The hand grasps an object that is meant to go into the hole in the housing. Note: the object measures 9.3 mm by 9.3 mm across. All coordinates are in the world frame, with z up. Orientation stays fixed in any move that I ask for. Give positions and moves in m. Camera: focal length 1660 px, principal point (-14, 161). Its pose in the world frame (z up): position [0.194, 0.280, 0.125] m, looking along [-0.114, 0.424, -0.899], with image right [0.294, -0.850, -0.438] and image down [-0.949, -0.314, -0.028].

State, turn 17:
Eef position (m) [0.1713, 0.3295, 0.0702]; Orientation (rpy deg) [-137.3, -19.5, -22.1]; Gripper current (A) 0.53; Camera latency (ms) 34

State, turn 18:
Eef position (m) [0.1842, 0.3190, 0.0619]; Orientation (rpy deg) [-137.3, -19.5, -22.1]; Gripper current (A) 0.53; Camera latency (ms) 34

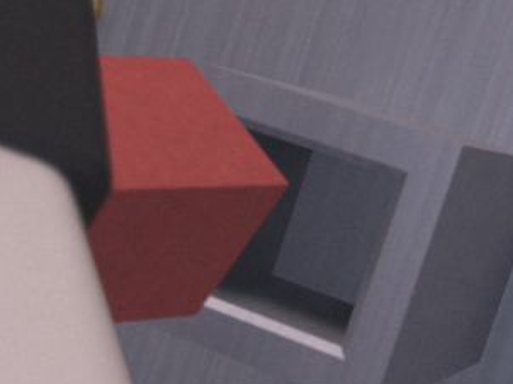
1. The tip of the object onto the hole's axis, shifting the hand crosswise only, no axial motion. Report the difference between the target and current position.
[-0.0015, -0.0032, 0.0000]
